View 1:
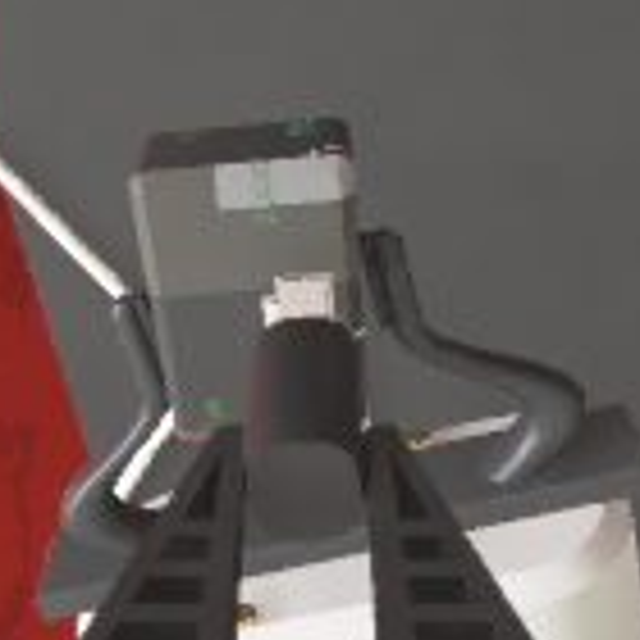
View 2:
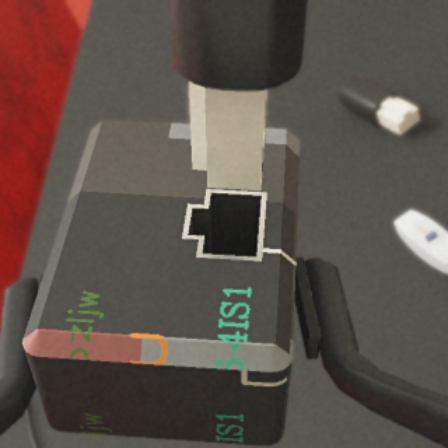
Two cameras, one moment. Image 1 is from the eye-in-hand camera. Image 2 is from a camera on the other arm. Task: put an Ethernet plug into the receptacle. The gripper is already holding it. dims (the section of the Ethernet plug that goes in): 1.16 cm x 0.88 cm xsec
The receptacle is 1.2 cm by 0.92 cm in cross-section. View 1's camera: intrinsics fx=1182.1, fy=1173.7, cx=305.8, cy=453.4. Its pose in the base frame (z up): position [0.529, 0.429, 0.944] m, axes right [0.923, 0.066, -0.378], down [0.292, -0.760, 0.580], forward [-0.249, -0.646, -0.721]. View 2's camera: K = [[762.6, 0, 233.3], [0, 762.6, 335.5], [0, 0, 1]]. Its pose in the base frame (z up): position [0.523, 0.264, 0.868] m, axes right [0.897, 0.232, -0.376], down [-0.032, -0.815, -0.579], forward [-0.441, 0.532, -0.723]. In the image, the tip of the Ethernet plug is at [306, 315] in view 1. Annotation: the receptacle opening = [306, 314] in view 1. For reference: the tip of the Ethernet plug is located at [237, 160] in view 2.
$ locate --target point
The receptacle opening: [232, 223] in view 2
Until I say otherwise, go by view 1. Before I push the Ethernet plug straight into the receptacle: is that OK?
Not yet. Shift the Ethernet plug 4 mm away from the camera. Then guide it straight in.
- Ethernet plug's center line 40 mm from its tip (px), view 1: [305, 476]
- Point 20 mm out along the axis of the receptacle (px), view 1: [306, 381]
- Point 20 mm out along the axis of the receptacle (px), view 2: [234, 90]
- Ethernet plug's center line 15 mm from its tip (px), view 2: [238, 53]
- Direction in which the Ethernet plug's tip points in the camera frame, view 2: [-0.01, 0.63, 0.78]
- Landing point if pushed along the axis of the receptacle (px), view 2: [236, 205]
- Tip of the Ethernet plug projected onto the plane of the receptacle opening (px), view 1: [306, 292]
